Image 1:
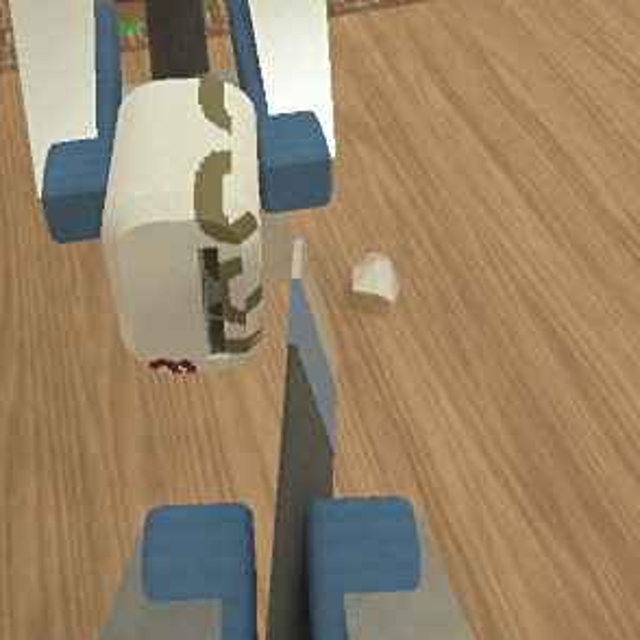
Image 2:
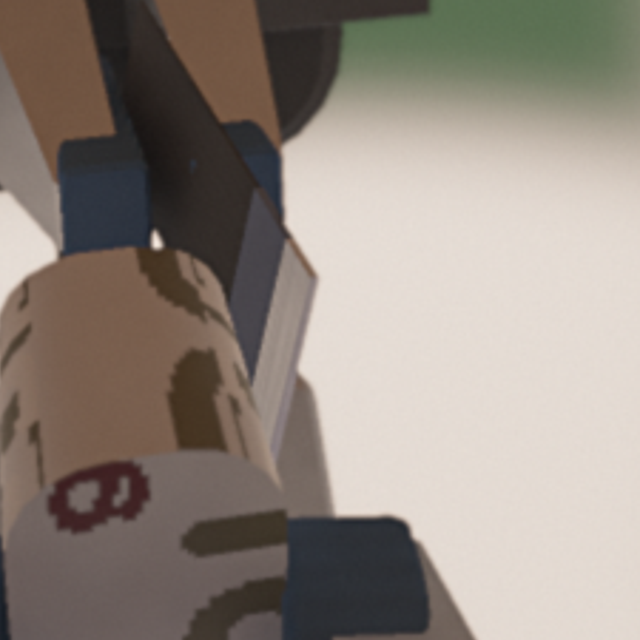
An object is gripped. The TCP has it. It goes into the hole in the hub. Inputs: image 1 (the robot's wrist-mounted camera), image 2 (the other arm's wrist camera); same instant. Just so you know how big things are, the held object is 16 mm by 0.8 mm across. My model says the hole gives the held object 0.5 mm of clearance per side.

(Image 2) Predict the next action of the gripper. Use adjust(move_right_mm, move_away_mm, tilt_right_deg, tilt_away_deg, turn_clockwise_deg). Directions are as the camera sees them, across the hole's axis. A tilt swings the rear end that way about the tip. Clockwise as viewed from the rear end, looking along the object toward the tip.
adjust(-9.4, -3.8, 7, -1, 12)
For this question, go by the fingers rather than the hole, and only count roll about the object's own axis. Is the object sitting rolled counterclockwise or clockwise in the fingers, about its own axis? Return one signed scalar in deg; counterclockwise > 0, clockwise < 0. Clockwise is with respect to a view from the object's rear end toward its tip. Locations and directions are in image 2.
12.0
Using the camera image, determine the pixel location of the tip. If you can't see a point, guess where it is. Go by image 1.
(317, 297)
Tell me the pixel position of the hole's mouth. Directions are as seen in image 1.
(212, 306)
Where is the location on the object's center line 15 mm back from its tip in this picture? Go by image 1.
(309, 465)
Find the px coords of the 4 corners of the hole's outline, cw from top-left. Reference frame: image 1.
(196, 250), (216, 249), (226, 356), (208, 357)
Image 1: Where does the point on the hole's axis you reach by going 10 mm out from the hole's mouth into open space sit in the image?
(210, 413)
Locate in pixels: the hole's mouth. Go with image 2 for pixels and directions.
(148, 386)
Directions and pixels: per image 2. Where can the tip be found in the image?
(291, 378)
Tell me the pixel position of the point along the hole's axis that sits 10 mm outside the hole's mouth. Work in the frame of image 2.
(126, 277)
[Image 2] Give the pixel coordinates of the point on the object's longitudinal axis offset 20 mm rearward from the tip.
(196, 201)
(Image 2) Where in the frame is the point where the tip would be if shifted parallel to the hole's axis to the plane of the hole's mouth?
(294, 387)
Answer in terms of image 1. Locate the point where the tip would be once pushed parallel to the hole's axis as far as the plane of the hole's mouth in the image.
(316, 290)
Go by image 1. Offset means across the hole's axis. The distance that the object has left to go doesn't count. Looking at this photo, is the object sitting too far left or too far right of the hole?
It's sitting too far right.
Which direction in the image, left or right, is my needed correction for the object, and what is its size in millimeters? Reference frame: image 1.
Left, 9.9 mm
